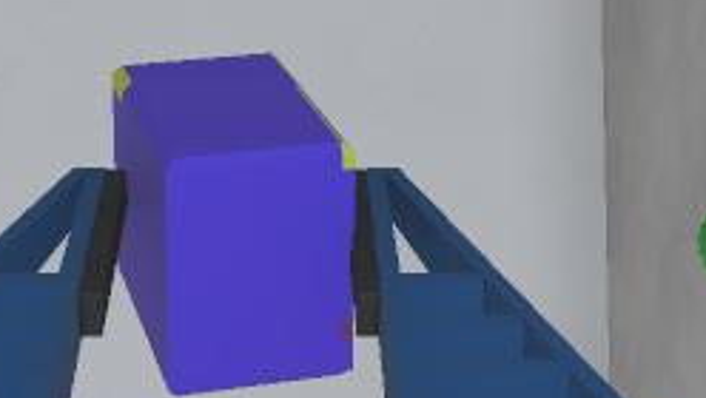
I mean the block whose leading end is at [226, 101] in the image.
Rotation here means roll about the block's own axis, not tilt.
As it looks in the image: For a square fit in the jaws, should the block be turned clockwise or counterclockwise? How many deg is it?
Clockwise, 15°
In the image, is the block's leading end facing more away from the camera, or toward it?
Toward
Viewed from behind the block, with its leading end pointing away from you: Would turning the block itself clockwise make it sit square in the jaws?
No
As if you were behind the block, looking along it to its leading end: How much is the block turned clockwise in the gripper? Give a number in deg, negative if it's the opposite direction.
15
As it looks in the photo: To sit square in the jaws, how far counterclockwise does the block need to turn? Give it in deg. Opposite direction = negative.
-15
